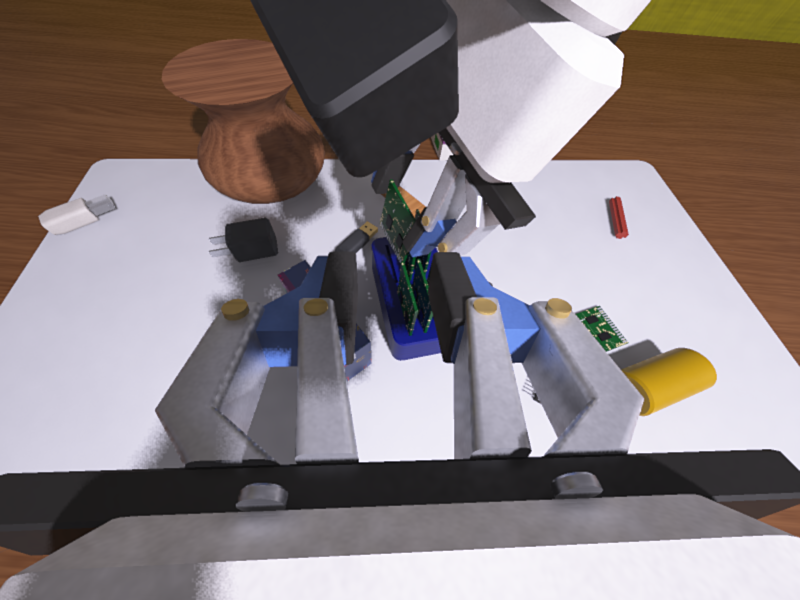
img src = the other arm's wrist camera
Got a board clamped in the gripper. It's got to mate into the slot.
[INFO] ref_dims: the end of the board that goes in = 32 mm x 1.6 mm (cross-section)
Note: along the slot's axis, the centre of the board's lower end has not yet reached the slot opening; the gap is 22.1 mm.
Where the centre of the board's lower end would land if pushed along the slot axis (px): (389, 264)
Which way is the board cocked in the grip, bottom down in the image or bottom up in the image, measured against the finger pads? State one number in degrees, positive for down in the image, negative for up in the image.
0
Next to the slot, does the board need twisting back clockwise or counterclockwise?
clockwise
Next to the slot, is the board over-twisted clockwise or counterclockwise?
counterclockwise
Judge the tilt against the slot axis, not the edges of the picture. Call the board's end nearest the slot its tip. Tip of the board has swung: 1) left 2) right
1
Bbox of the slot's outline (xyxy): [385, 244, 398, 283]
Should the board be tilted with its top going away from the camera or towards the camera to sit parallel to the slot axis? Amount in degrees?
Away, 5 deg
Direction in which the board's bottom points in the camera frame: [-0.18, 0.40, 0.90]
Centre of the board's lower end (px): (391, 243)
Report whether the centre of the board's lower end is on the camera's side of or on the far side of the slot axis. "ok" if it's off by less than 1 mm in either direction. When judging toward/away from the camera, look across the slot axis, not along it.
Camera's side
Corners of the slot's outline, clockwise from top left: (385, 245), (388, 244), (398, 282), (395, 283)
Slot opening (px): (391, 263)
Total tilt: 9 deg
